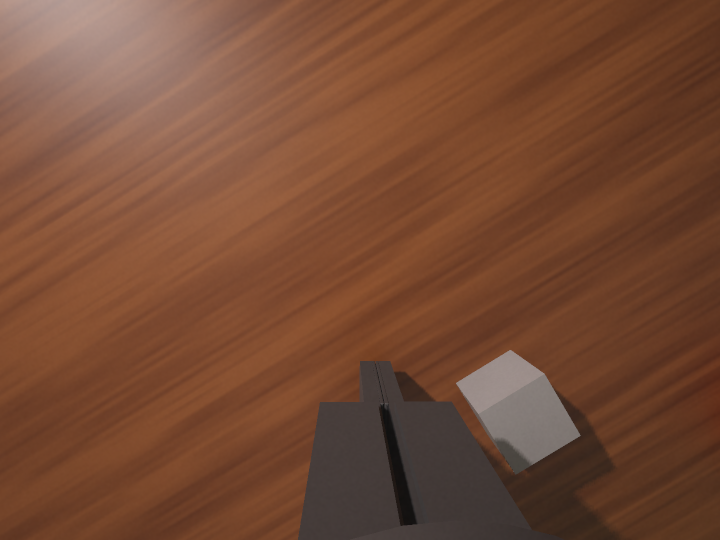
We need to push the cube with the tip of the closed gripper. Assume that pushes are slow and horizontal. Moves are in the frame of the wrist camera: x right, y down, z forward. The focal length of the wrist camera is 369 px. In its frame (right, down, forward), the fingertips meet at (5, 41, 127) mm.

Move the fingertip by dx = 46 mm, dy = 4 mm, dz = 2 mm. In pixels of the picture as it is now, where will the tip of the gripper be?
(505, 398)

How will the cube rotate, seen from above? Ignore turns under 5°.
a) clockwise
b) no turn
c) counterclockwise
a

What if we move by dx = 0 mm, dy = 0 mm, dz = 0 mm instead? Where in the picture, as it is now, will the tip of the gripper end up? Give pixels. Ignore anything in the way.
(375, 389)
